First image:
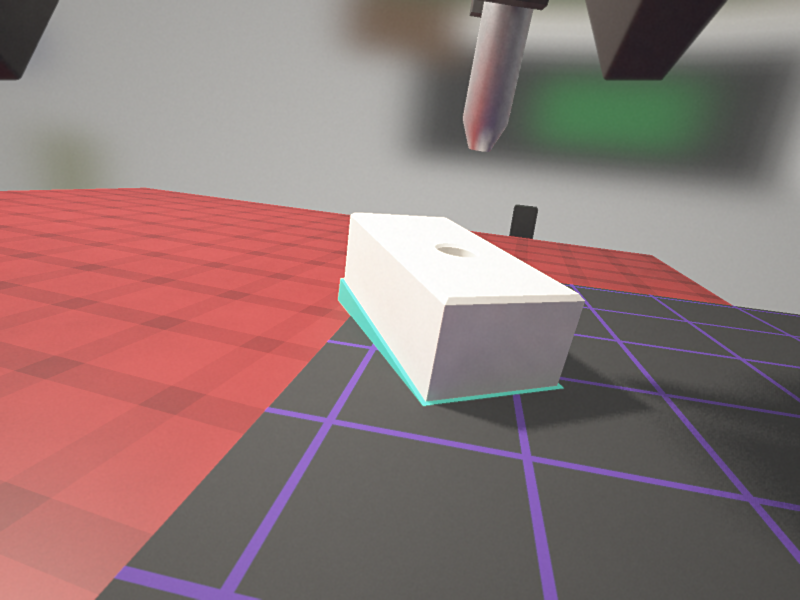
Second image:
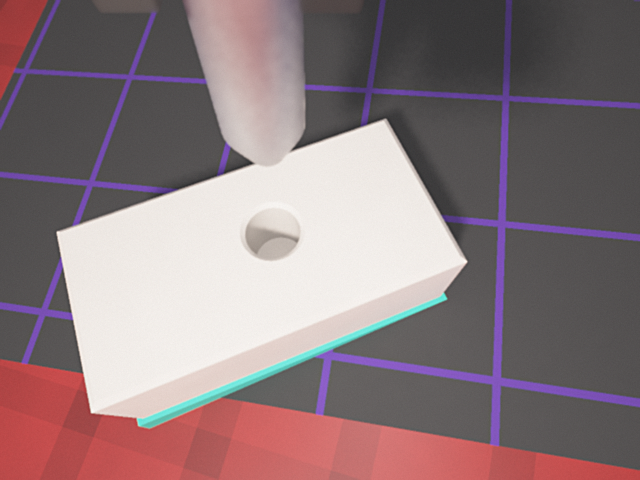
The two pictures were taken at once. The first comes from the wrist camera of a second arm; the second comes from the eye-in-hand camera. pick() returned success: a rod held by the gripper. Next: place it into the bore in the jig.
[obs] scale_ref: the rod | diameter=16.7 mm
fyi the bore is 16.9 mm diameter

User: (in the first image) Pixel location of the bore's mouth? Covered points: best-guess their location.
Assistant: (457, 250)
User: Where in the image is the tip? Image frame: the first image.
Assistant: (479, 149)
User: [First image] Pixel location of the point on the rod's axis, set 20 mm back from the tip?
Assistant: (491, 92)
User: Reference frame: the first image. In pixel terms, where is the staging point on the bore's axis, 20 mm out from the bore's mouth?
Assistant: (466, 203)
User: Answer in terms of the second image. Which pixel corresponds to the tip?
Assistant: (267, 151)
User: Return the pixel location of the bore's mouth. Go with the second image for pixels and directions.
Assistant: (272, 230)
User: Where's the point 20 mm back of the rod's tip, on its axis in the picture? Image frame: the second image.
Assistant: (257, 85)
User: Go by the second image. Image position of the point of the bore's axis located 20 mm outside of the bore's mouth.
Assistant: (263, 198)
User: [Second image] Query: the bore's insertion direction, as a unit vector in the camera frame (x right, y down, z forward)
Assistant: [0.01, 0.39, 0.92]
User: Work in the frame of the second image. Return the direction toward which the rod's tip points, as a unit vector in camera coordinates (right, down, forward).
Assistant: [-0.02, 0.40, 0.92]
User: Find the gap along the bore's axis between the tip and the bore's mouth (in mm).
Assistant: 41.0
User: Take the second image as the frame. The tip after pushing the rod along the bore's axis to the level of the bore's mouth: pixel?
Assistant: (284, 229)
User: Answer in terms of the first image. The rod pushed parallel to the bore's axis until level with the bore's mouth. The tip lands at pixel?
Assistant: (458, 252)
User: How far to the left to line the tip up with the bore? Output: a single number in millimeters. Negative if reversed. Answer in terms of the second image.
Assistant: 3.6
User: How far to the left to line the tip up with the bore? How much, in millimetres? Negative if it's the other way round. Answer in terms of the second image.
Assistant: 3.6
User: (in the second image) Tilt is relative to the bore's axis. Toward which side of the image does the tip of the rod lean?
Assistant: Left
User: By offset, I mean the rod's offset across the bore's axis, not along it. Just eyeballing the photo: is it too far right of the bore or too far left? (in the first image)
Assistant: It's too far right.
